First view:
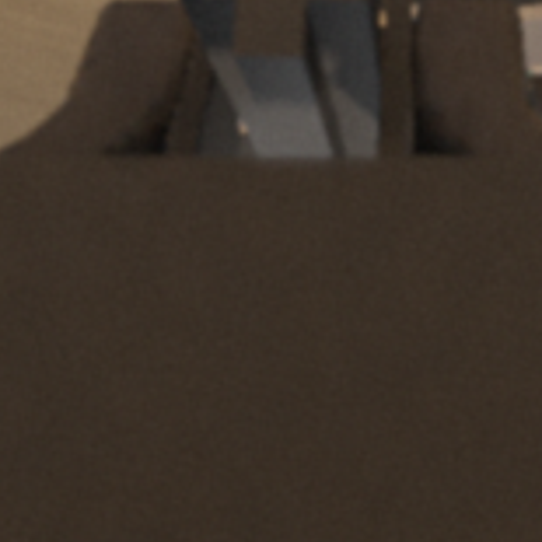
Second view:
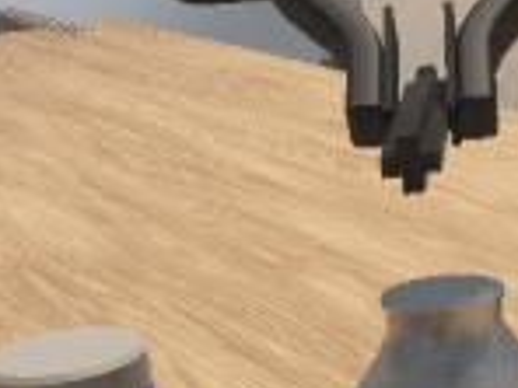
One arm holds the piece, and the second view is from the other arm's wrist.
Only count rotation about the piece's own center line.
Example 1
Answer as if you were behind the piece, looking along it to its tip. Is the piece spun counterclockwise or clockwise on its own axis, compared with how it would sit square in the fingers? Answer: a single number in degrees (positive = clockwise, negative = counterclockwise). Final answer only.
3
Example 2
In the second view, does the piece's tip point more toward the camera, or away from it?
toward
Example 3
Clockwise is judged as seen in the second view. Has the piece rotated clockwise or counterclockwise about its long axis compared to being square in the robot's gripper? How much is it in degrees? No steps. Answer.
3° counterclockwise
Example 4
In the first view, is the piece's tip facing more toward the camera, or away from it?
away
